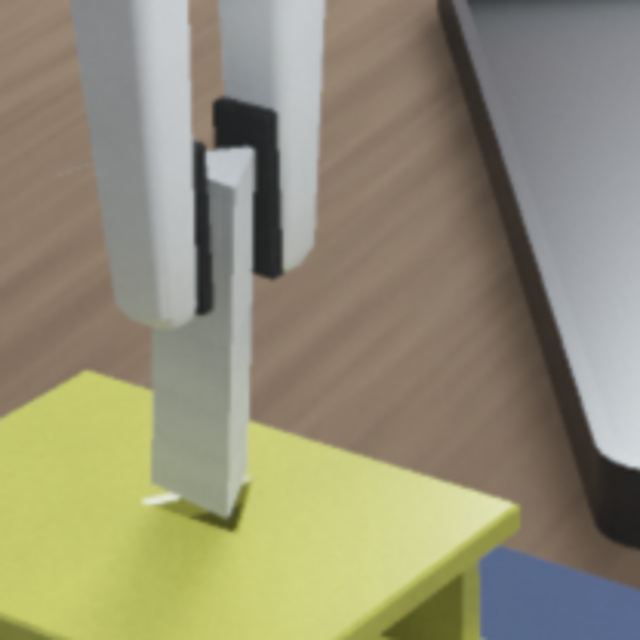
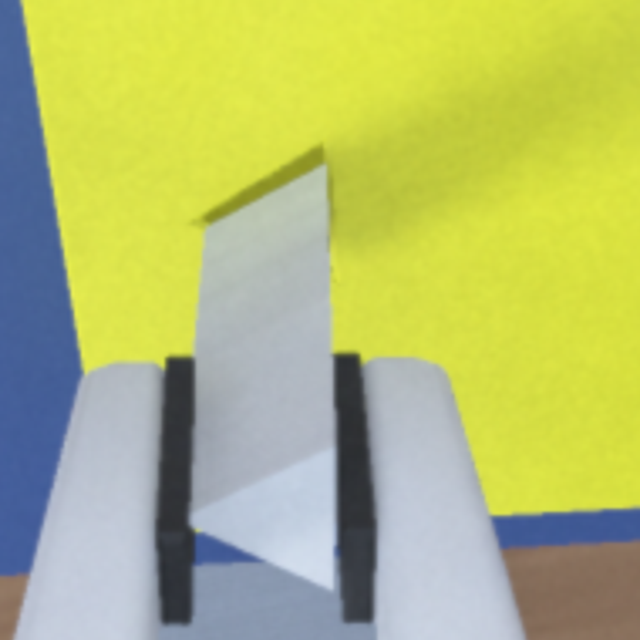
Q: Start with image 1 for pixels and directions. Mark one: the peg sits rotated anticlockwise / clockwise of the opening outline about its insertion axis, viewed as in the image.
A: clockwise
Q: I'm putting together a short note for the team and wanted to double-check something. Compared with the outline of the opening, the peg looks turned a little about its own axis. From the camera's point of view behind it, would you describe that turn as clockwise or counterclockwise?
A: Clockwise
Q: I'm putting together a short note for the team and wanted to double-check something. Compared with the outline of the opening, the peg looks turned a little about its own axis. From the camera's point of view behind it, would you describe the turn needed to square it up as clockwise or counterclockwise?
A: Counterclockwise
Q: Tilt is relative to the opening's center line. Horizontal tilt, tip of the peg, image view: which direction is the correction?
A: Right
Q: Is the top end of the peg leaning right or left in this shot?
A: Right.
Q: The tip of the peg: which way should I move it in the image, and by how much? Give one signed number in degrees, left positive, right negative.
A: -3.7°
